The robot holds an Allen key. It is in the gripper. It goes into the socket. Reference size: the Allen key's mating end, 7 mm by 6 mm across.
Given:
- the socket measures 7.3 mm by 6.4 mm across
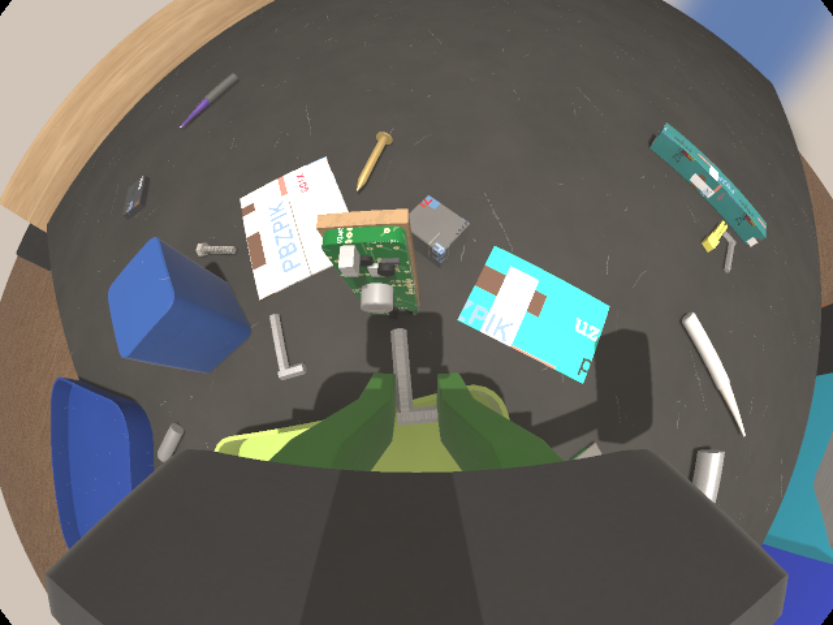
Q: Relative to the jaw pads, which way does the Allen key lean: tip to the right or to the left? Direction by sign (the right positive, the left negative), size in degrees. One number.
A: -5
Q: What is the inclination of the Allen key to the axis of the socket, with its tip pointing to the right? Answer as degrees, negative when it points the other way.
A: -5
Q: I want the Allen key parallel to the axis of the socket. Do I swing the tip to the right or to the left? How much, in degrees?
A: 5° right
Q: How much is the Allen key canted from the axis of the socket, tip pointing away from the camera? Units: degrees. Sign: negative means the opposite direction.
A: 4
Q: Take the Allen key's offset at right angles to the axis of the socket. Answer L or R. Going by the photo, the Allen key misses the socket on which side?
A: R
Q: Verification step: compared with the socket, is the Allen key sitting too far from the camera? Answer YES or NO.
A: YES
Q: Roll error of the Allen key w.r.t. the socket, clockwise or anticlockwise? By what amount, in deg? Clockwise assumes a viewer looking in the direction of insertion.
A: Unclear from this view: somewhere between 10° clockwise and 28° anticlockwise. A closer look or another angle would help.
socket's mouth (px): (376, 309)
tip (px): (398, 329)
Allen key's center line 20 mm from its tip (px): (402, 374)
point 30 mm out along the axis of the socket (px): (375, 379)
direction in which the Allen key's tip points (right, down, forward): [-0.09, -0.95, 0.31]
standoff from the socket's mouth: 8.1 mm
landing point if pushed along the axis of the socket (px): (398, 312)
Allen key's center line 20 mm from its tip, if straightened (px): (398, 375)
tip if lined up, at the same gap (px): (376, 327)
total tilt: 6°
